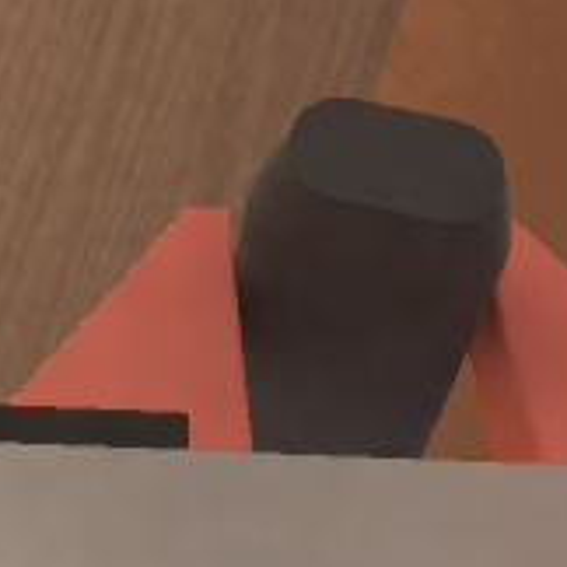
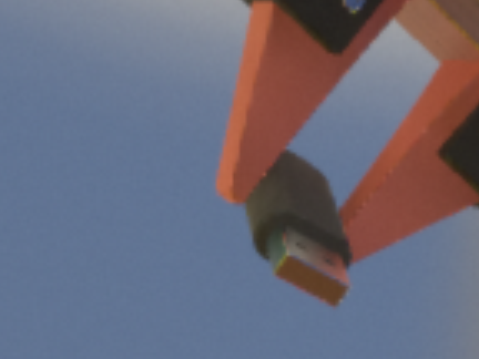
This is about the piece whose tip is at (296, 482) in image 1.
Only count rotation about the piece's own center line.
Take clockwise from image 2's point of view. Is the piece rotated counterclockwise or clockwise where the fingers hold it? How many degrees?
11.7° counterclockwise
